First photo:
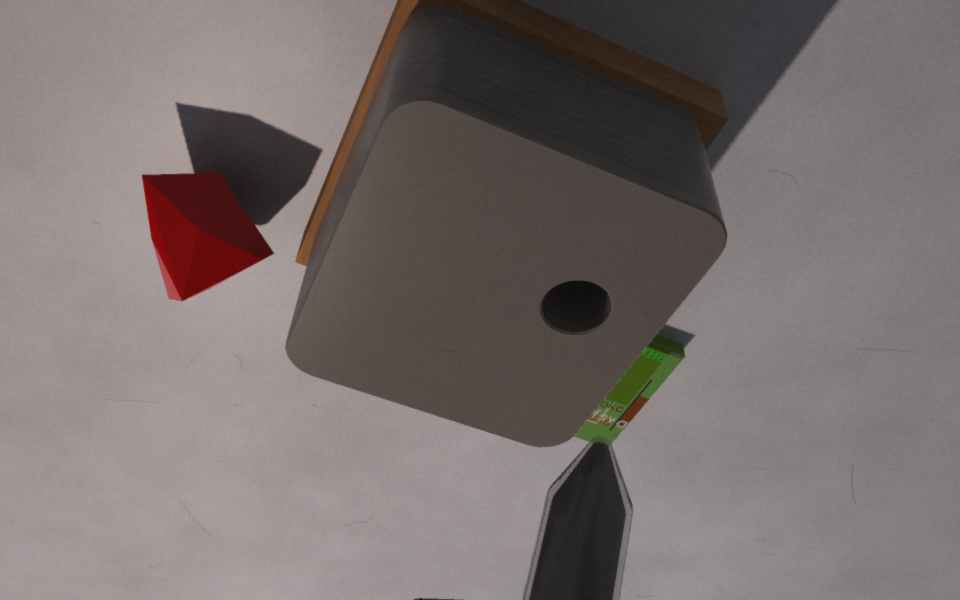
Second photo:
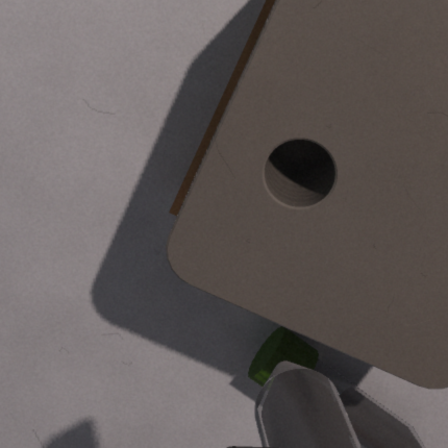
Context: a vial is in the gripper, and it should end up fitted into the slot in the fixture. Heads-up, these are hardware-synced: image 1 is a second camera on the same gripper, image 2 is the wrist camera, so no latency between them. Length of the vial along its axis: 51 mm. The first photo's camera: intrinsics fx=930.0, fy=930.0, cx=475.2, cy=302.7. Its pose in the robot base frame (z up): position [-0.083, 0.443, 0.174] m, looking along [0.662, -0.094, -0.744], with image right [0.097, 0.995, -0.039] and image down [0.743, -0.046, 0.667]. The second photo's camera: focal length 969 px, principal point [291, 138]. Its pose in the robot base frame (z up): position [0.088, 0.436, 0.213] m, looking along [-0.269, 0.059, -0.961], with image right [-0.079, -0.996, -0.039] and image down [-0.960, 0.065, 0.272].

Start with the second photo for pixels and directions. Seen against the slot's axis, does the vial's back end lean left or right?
Right

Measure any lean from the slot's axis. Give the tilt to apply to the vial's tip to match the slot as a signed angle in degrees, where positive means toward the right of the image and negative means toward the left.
+12°

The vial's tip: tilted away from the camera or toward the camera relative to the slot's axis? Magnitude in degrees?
2° away

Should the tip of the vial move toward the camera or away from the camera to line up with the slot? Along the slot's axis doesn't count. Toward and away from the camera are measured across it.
Toward

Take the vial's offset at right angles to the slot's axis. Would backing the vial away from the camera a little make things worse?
Yes
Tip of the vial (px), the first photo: [601, 443]
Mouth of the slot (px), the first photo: [576, 308]
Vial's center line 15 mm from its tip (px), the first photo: [583, 533]
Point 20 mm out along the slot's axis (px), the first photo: [581, 387]
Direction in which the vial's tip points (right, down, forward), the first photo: [0.25, -0.66, 0.71]
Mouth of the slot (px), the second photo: [299, 174]
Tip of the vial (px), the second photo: [284, 370]
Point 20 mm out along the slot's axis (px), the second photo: [295, 212]
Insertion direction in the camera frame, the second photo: [0.04, -0.27, 0.96]
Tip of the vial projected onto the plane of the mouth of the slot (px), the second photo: [295, 250]
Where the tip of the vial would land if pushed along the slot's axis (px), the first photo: [585, 245]
